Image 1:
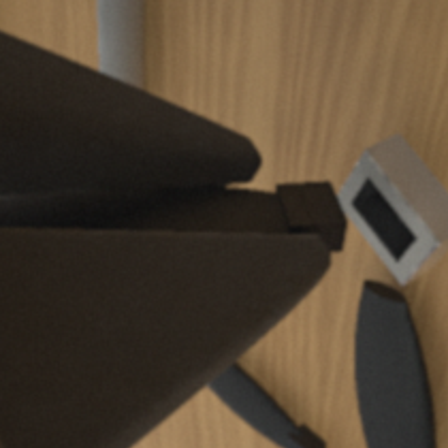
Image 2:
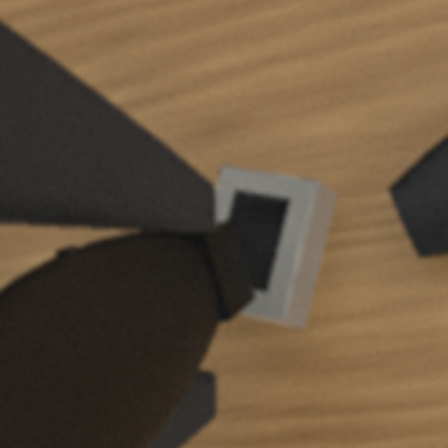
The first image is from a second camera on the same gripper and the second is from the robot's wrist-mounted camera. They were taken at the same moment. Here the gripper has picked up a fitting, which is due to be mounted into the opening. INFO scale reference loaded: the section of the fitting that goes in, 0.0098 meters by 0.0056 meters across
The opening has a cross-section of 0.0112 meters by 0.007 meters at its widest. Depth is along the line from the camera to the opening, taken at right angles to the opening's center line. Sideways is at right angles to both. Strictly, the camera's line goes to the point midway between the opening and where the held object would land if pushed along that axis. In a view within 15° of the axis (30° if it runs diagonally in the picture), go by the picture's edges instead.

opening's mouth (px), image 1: (382, 220)
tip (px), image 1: (337, 215)
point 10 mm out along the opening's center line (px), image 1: (333, 248)
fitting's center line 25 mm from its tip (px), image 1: (165, 227)
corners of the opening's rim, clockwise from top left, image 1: (368, 179), (415, 237), (396, 260), (352, 204)
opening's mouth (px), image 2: (250, 240)
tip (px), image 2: (223, 262)
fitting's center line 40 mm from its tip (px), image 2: (48, 398)
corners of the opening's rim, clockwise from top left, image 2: (237, 192), (287, 201), (265, 289), (215, 278)
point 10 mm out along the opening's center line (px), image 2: (217, 221)
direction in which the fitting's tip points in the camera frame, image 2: [0.21, -0.34, 0.91]
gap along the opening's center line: 6.0 mm
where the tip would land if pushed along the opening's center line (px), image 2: (243, 272)
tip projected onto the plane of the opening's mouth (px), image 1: (366, 200)

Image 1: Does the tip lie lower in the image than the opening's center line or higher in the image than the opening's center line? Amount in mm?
higher, 3.9 mm

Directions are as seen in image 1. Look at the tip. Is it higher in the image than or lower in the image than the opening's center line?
higher

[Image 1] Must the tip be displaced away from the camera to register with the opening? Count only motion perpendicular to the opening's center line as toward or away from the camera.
no

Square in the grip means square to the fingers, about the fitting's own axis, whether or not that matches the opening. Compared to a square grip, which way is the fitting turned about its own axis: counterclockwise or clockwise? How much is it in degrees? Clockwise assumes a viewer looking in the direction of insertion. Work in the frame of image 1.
counterclockwise, 11°

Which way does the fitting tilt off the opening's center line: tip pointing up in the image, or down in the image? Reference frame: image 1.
down

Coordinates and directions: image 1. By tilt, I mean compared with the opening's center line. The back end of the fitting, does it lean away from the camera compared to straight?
Yes

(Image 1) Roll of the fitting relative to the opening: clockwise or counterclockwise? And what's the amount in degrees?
counterclockwise, 22°

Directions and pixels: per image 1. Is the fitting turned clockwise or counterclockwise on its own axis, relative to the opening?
counterclockwise

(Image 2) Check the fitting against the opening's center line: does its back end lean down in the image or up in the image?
down

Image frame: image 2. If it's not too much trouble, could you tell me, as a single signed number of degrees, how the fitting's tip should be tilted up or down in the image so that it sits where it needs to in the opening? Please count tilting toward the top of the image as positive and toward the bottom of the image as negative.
-24°
